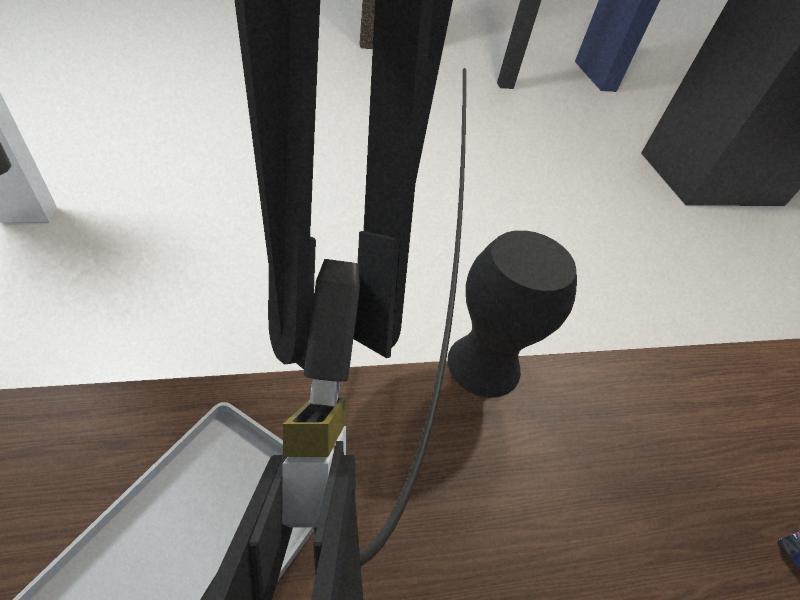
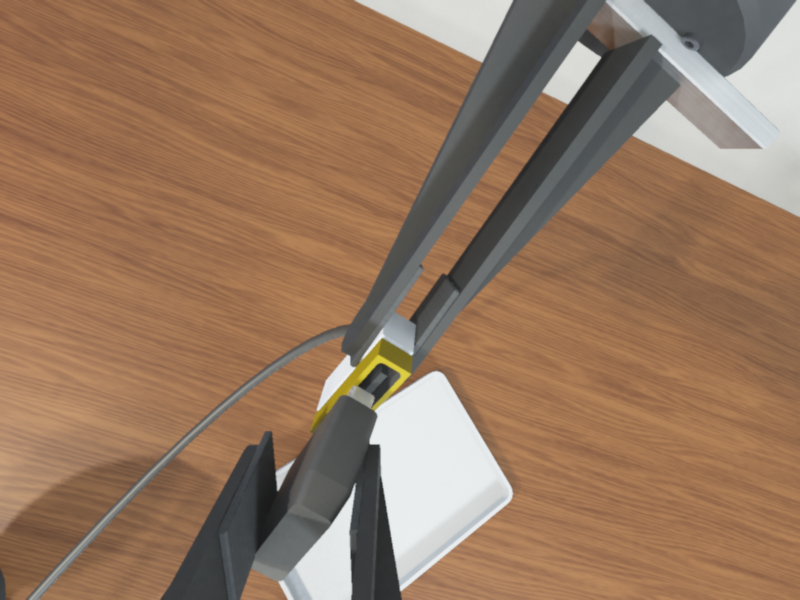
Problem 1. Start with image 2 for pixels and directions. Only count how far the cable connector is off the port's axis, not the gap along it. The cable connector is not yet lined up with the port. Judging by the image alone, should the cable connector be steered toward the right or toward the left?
Toward the right
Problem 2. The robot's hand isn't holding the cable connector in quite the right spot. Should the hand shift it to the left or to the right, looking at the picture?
It should shift it to the right.
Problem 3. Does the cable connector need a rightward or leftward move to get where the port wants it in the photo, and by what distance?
Rightward, 3.8 mm
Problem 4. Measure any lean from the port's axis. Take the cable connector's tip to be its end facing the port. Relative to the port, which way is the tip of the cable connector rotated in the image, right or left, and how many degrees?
Right, 7 degrees
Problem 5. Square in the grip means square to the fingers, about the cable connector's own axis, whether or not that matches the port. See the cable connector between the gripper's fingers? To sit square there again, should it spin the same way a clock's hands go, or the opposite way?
It should spin the opposite way to a clock's hands, by 30°.
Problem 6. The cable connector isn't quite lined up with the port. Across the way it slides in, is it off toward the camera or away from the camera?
away
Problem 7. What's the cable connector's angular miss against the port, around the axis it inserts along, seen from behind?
5 degrees counterclockwise
